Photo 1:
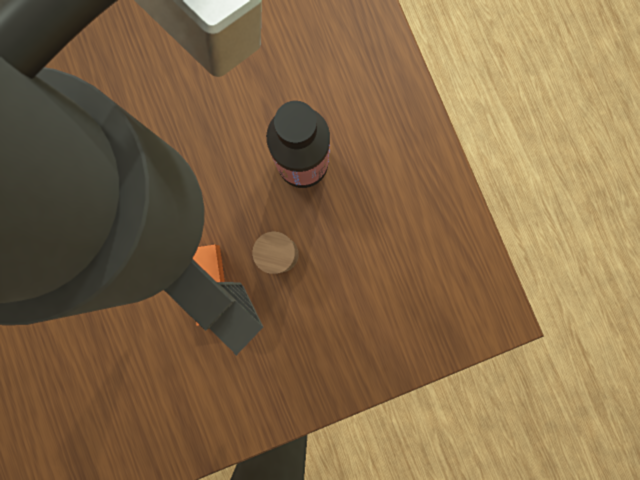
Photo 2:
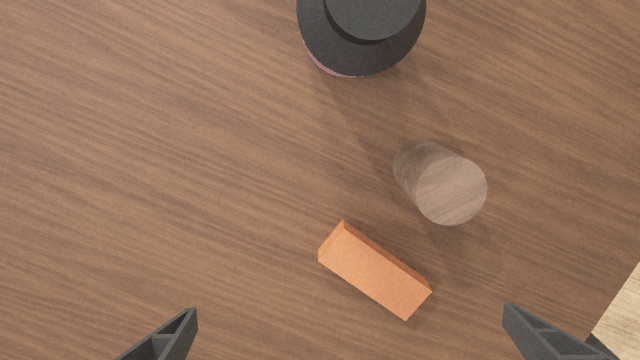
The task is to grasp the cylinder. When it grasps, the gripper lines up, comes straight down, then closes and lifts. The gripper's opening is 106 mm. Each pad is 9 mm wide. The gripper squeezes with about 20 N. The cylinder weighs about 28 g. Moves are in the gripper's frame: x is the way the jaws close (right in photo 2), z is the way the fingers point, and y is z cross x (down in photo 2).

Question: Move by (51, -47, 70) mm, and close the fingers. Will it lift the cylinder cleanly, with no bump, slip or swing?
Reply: No.
